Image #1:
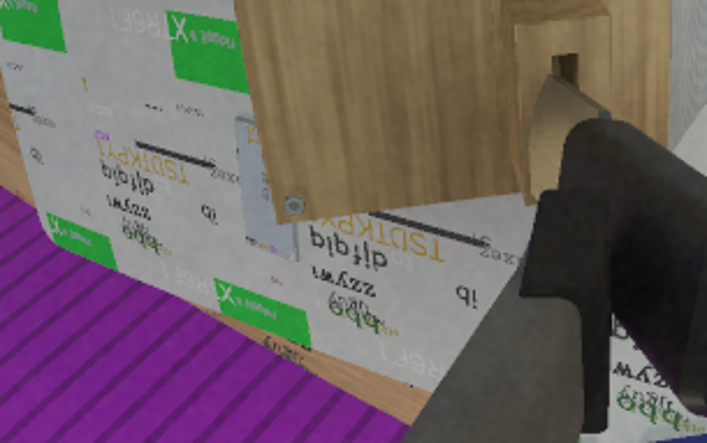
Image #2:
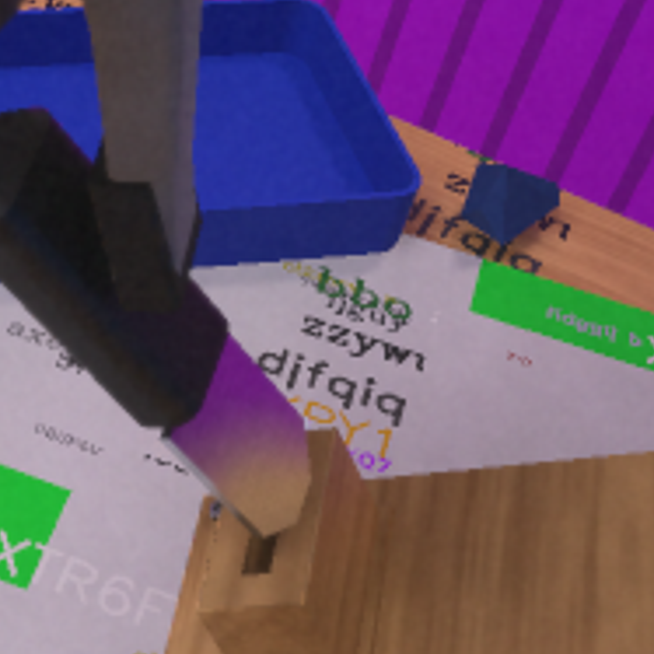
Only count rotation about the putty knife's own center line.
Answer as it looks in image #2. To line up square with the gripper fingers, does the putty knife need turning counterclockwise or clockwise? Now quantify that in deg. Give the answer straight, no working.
counterclockwise, 10°

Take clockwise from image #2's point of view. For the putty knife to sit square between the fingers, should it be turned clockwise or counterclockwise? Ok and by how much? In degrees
counterclockwise, 10°
